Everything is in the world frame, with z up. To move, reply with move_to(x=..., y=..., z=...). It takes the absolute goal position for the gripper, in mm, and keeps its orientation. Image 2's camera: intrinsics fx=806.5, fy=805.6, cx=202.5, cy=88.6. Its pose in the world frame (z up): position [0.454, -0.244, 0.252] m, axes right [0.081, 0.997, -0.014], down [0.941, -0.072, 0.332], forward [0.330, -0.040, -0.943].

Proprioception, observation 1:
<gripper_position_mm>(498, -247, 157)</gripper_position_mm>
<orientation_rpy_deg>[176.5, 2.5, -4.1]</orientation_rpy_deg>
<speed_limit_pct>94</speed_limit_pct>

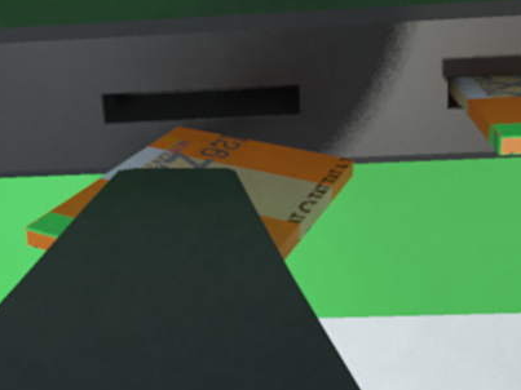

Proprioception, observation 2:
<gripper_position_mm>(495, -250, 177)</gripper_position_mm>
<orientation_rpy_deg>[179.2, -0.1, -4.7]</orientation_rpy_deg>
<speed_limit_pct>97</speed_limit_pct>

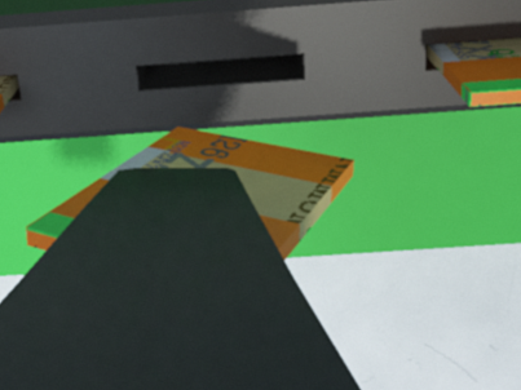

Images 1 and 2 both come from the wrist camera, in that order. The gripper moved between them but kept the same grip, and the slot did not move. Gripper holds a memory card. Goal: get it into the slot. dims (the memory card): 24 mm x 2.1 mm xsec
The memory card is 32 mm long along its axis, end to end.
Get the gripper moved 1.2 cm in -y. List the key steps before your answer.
Now at (495, -250, 177)
Move by (0, -12, 0)
x: 495 + 0 = 495
y: -250 - 12 = -262
z: 177 + 0 = 177
Answer: move_to(x=495, y=-262, z=177)

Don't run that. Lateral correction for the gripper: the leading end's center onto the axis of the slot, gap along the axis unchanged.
move_to(x=493, y=-255, z=177)

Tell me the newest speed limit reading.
97%

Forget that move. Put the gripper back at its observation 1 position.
move_to(x=498, y=-247, z=157)
